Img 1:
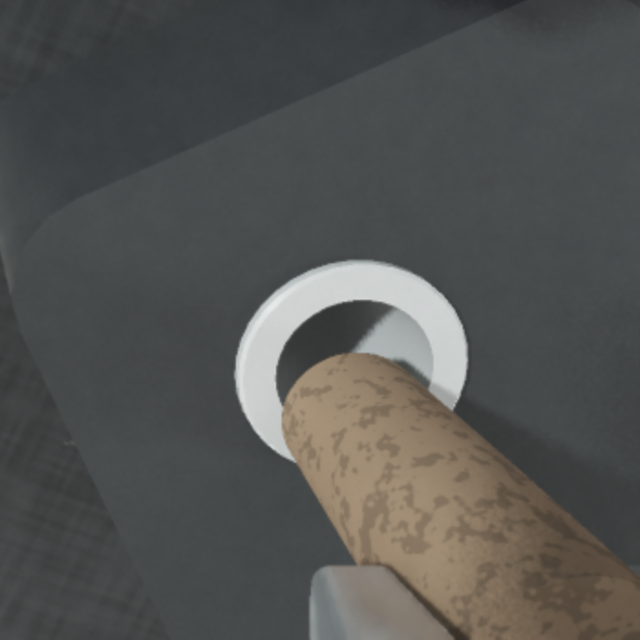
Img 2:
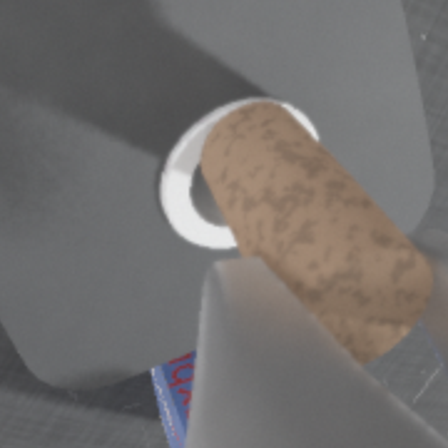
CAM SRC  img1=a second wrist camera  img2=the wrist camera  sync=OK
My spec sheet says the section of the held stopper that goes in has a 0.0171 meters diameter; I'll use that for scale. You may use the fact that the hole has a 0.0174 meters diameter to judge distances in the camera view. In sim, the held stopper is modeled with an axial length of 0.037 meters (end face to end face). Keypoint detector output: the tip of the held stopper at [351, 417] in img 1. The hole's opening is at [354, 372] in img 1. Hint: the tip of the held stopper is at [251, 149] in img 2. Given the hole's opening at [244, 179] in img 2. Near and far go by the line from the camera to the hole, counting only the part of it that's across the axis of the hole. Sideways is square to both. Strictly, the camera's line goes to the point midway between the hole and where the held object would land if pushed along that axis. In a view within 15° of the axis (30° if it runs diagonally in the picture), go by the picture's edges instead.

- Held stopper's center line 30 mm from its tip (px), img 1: [515, 612]
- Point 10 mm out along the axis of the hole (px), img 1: [397, 422]
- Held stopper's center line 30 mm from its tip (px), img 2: [336, 275]
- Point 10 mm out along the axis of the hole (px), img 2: [269, 216]
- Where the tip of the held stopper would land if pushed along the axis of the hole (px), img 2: [250, 148]
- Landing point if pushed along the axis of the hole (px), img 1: [350, 415]
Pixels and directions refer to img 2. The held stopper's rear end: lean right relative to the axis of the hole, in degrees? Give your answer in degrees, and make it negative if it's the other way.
-1
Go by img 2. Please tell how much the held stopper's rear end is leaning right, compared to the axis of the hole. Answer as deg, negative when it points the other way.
-1
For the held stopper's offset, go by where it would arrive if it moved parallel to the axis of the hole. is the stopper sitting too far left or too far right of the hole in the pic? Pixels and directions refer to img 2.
too far right
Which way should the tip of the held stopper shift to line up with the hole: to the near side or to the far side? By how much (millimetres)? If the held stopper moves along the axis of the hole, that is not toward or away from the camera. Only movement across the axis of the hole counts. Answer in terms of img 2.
Far side, 4.2 mm
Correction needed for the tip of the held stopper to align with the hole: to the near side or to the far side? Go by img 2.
Far side
